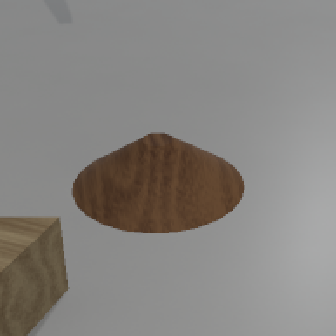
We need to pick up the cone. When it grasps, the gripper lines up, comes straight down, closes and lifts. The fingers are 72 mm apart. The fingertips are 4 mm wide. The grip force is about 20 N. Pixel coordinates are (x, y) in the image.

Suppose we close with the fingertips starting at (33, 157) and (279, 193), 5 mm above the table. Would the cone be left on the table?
Yes
